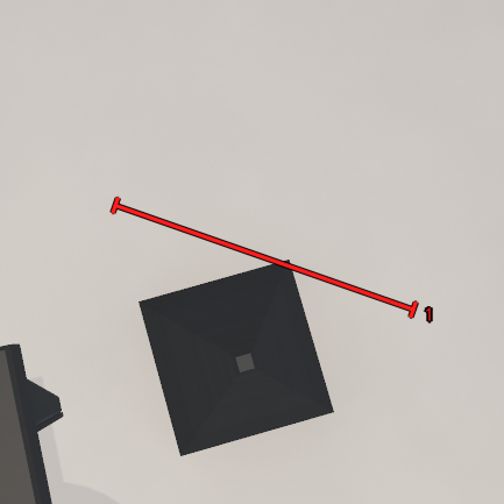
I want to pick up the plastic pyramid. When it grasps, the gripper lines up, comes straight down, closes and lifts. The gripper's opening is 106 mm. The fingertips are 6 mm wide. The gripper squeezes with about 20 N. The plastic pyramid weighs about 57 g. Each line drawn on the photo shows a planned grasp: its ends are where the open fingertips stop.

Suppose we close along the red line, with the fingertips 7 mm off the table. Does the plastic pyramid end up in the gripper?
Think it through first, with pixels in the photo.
Open fingertips: (115, 205) and (413, 309)
Way in: clear.
The fingers overlap it by 3 mm from their tips.
They meet a corner or a slope.
That's too steep for friction to hold.
Answer: No
